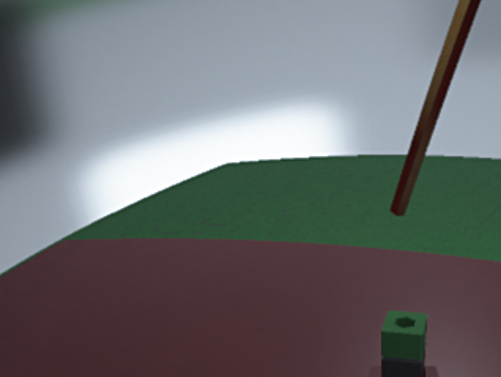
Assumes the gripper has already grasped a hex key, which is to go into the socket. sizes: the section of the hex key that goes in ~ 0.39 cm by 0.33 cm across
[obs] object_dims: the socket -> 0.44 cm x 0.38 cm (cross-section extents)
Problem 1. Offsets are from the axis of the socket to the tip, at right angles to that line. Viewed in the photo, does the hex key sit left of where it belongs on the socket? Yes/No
Yes
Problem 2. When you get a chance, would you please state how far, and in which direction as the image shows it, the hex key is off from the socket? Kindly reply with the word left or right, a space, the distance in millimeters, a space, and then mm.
left 2.0 mm
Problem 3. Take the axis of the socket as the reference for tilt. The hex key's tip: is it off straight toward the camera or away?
Away, by 22°.
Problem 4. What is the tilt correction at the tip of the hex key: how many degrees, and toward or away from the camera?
22° toward the camera
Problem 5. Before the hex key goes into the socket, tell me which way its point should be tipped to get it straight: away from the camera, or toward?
Toward
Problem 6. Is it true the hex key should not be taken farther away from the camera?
Yes
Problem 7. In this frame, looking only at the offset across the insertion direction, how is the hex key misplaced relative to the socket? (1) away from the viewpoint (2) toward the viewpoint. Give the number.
1
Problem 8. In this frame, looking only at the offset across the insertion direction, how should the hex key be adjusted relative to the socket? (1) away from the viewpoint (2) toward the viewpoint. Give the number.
2
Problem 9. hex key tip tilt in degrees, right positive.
-13
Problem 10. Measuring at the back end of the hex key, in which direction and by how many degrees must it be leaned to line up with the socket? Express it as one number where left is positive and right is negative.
+13°
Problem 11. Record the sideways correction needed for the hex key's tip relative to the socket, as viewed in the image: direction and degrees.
Right, 13°
